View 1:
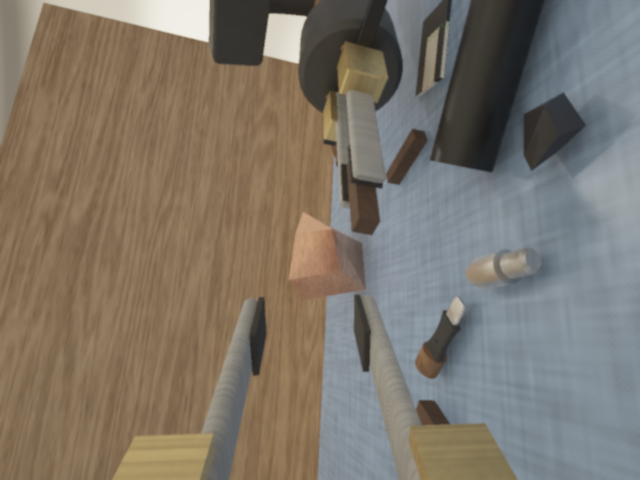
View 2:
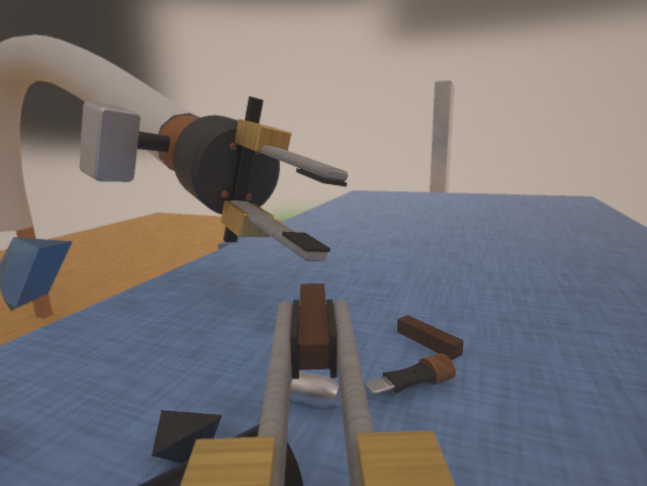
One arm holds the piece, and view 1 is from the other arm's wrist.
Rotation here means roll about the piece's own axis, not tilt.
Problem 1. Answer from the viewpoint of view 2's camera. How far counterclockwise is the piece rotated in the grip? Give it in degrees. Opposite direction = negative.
+0.3
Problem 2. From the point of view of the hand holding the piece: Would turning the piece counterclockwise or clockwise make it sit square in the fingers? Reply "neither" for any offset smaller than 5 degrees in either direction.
neither
